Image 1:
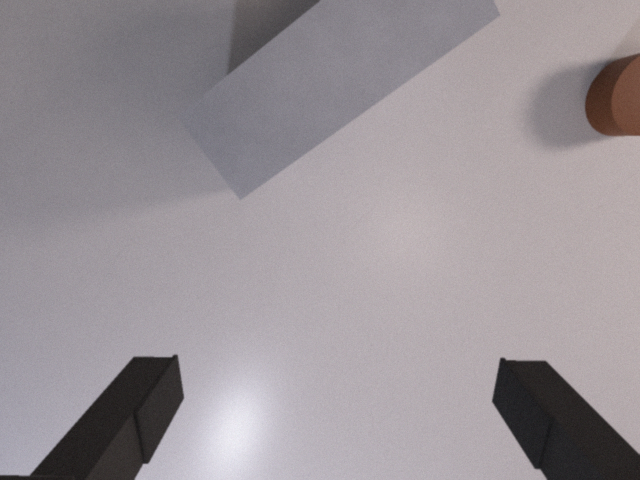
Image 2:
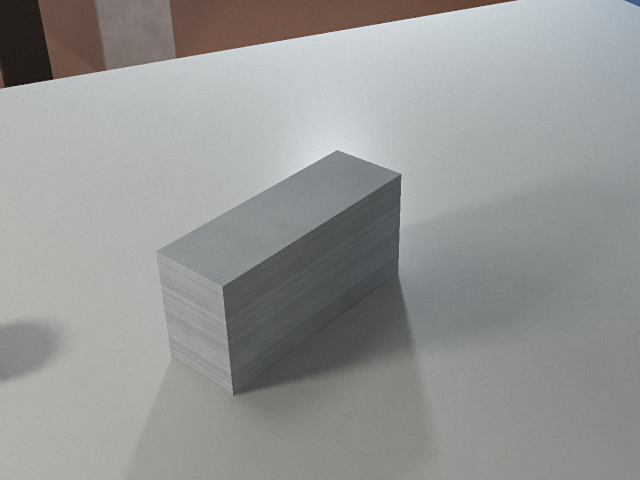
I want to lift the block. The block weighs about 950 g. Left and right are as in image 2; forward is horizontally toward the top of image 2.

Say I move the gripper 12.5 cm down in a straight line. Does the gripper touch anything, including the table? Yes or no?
No
